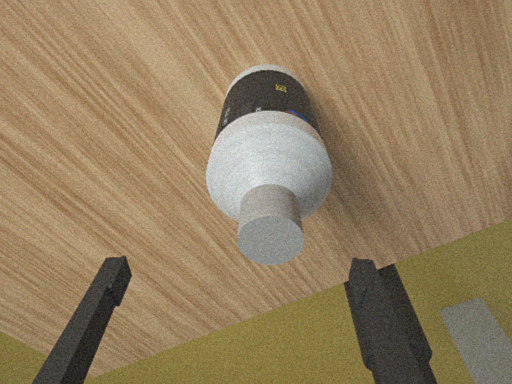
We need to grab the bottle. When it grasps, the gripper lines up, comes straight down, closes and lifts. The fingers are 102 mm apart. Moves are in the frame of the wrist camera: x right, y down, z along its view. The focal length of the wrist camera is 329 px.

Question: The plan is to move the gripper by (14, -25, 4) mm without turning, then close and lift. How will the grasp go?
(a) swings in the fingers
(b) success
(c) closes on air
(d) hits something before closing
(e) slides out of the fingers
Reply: b

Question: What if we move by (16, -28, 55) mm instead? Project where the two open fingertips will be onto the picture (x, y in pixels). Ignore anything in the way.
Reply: (189, 200) and (351, 201)

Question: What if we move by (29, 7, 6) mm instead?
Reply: (194, 275) and (407, 277)

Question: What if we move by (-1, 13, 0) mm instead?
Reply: (126, 292) and (346, 295)

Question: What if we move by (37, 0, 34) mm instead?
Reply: (217, 252) and (398, 253)
